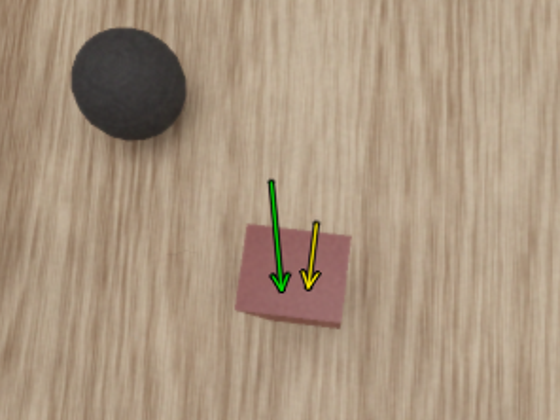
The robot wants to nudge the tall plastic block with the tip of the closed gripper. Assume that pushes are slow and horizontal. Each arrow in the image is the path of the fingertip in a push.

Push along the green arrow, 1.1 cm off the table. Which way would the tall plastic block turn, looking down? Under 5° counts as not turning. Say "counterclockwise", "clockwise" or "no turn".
counterclockwise
